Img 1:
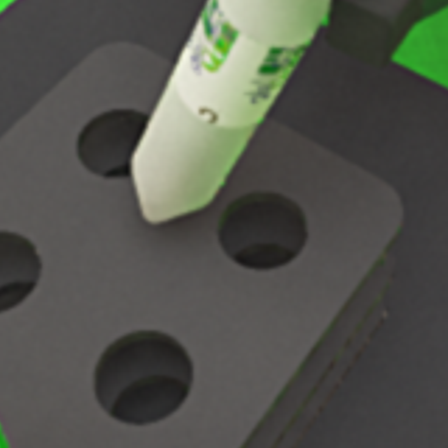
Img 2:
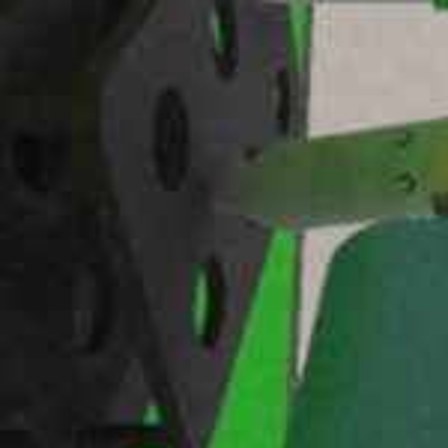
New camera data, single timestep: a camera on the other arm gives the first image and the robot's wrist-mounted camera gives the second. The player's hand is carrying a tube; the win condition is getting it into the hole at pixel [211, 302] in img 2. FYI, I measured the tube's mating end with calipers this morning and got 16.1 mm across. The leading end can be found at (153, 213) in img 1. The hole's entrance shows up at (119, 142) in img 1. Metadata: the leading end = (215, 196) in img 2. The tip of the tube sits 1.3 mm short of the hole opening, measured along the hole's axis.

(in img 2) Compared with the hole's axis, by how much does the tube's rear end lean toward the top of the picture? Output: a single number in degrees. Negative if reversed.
+4
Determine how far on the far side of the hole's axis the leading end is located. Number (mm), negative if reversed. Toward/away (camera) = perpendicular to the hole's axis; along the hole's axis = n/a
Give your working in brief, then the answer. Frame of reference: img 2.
Img 2: leading end at (215, 196), hole at (211, 302)
Img 1: leading end at (153, 213), hole at (119, 142)
Let g be the gap along the axis, d the offset away from img 2's camera, and s the offset downward in img 2
s ≈ -19.2 mm
In img 2 it looks 0.0 mm out along the axis: 0.96 g + 0.28 d + 0.02 s = 0.0
In img 1 it looks 3.4 mm across the axis (right is positive): -1.0 d = 3.4
Solving: g = 1.4 mm, d = -3.4 mm
=> -3.4
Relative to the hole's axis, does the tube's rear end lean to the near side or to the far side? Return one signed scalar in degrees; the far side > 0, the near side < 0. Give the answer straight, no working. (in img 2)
-22
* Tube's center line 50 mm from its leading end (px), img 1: (243, 50)
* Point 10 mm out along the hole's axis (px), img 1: (112, 112)
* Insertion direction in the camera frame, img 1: [0.01, 0.60, 0.80]
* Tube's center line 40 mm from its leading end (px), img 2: (416, 169)
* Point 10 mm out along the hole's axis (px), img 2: (268, 300)
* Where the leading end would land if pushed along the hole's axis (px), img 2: (208, 196)
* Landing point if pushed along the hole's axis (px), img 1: (154, 217)
